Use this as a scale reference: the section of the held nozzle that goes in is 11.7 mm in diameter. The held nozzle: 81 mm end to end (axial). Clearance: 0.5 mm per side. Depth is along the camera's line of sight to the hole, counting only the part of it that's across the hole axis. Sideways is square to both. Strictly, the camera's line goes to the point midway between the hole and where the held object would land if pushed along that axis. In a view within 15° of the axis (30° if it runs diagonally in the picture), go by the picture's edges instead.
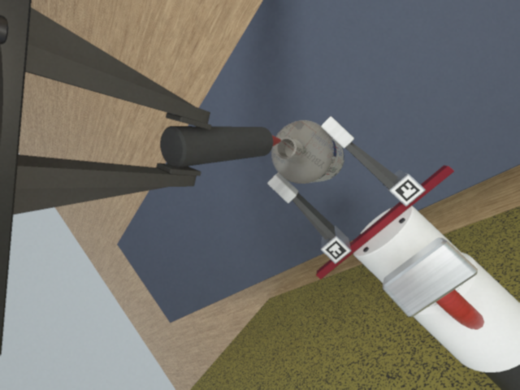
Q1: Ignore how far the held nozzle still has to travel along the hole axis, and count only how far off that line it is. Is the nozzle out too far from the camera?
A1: No
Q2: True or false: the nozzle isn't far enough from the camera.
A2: True
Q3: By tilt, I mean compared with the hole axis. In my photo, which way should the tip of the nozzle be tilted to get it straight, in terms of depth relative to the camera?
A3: Away from the camera
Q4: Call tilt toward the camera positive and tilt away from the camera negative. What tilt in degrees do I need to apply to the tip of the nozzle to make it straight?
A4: -11°
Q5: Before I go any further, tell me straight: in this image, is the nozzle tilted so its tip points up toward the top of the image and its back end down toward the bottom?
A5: Yes
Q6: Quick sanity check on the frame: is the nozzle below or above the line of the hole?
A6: Above
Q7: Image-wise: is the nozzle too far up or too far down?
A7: Too far up
